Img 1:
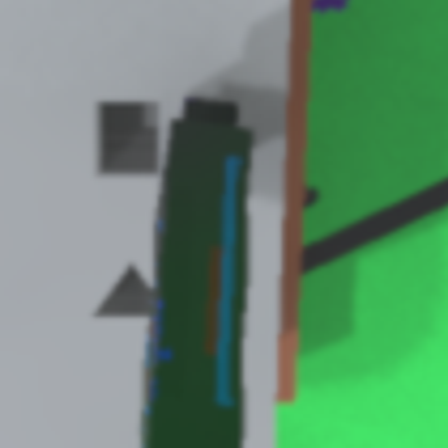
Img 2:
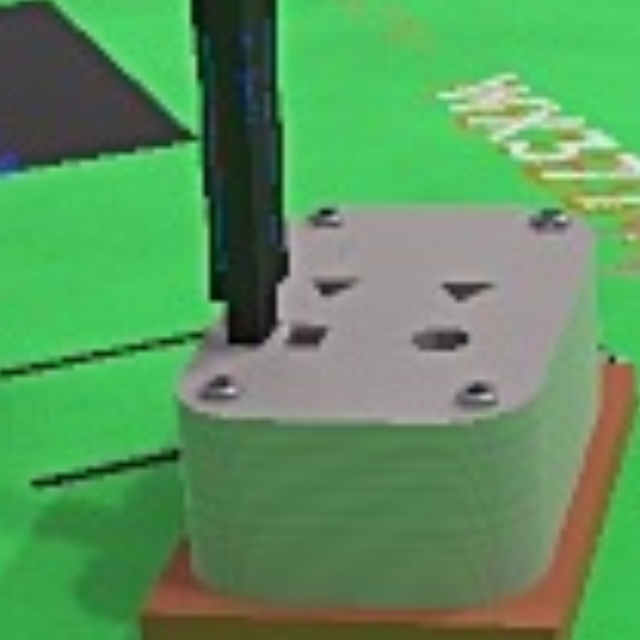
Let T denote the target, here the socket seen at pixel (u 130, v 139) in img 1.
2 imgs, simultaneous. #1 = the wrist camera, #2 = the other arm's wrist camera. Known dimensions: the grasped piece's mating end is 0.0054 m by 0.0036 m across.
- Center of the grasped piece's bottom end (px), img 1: (205, 131)
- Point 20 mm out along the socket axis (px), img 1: (126, 333)
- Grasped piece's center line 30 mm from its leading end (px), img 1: (190, 419)
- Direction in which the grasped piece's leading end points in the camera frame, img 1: [0.04, -0.67, 0.74]
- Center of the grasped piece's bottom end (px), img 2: (253, 335)
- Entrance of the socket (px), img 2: (303, 336)
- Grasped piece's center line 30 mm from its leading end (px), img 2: (236, 55)
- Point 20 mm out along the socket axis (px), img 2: (288, 149)
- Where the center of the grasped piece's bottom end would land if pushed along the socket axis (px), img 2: (253, 338)
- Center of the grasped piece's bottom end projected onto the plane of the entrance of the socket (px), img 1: (205, 128)
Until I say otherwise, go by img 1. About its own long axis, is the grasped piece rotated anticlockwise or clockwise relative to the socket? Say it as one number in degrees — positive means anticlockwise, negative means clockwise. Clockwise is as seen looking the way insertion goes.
-7
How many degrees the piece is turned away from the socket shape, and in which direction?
7° clockwise
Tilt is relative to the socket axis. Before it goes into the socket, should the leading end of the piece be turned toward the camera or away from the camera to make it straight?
toward
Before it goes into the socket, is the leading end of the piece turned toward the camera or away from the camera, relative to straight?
away
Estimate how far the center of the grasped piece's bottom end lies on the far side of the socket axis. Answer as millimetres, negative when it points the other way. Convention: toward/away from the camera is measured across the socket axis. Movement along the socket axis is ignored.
-1
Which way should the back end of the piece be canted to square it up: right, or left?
It should be canted right.
